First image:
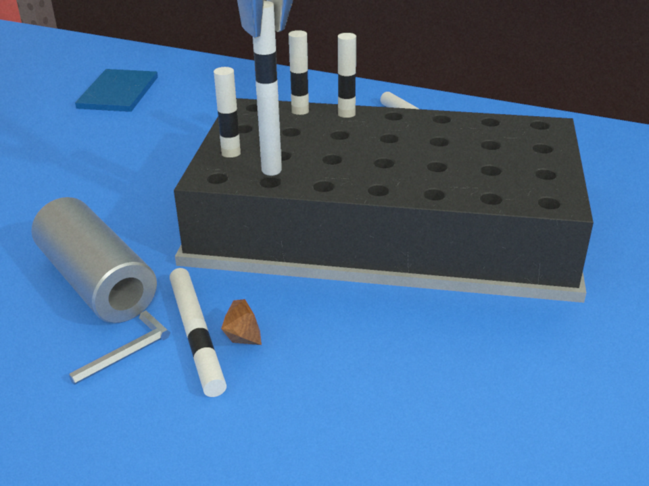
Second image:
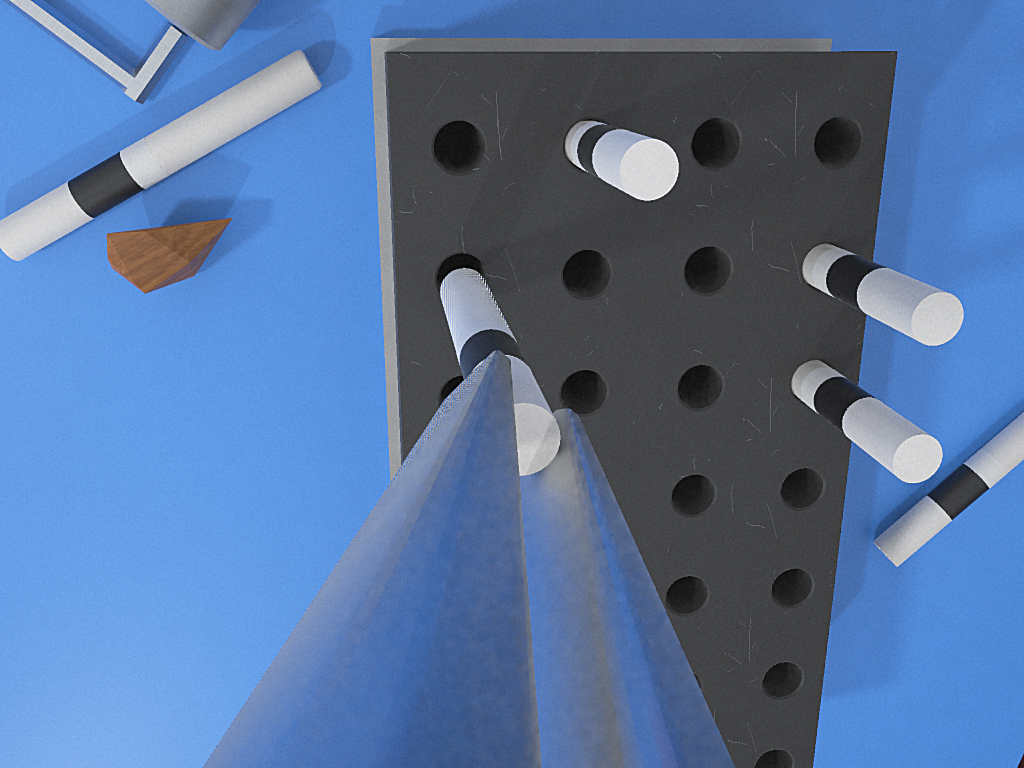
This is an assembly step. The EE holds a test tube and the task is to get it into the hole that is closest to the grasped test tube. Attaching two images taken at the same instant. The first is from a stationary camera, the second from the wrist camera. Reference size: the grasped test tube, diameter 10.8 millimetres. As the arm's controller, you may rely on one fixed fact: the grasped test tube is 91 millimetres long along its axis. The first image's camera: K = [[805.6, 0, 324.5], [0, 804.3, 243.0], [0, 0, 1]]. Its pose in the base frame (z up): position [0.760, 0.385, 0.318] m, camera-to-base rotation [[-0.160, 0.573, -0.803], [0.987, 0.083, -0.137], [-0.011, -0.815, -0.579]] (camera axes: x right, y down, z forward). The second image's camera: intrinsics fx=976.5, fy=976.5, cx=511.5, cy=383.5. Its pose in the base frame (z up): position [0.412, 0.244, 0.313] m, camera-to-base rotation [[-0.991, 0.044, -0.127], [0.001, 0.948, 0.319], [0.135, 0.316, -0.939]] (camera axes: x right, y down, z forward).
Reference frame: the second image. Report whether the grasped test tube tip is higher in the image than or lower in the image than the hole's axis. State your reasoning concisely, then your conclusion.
Tip at (463, 290), hole at (462, 278)
Gap along the axis ≈ 7.2 mm
Pushed straight in, it lands at (461, 283)
Its miss has a component of 5.6 px down in the image
Scale that way ≈ 4.22 px/mm
Offset = 5.6 / 4.22 = 1.3 mm
Answer: Lower
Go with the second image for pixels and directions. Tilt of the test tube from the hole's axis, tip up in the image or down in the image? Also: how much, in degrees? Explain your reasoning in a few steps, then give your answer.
Tip at (463, 290)
50 mm back along its center line: (488, 354)
If it were straight, that would be at (488, 354)
The difference has a component of 0.0 px down in the image
At about 5.39 px/mm, that's 0.0 / 5.39 = 0.0 mm
Its rear end leans asin(0.0 / 50) = 0° that way
Answer: 0 degrees
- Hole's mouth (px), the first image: (270, 181)
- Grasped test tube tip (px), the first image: (271, 170)
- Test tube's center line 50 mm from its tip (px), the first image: (266, 84)
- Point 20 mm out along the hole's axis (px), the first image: (268, 149)
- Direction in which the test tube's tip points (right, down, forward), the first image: [0.01, 0.81, 0.58]
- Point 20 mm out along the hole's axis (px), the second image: (470, 298)
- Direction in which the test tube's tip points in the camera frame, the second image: [-0.13, -0.32, 0.94]
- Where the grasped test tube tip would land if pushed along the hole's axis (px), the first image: (272, 182)
